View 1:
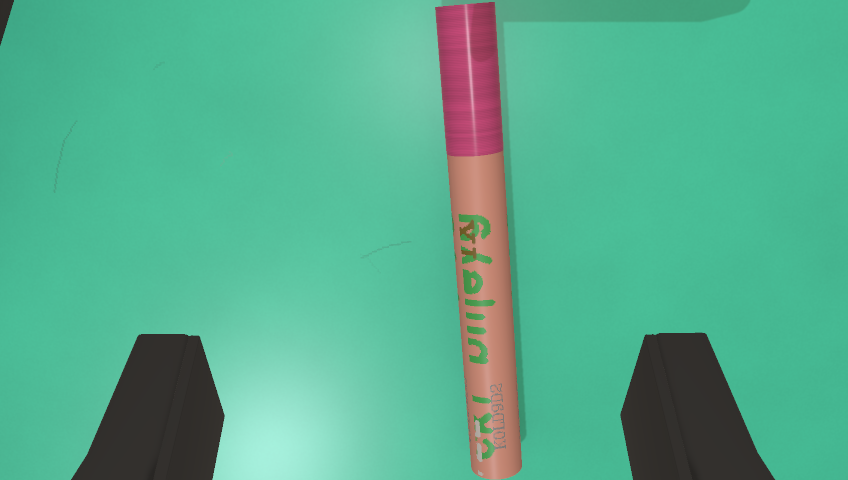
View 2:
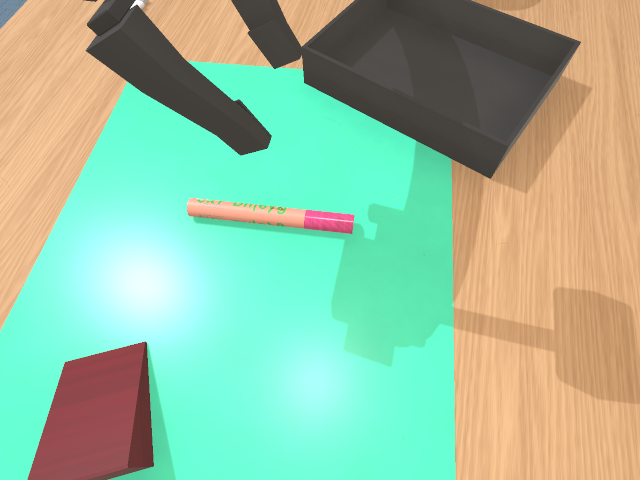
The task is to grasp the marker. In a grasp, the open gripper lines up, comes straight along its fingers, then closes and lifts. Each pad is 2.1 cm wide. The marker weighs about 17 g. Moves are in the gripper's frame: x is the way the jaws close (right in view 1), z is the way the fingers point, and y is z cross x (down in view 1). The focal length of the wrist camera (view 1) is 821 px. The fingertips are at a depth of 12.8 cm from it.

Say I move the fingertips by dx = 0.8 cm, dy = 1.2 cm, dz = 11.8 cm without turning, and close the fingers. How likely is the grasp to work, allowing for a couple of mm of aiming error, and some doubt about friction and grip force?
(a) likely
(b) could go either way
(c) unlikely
a
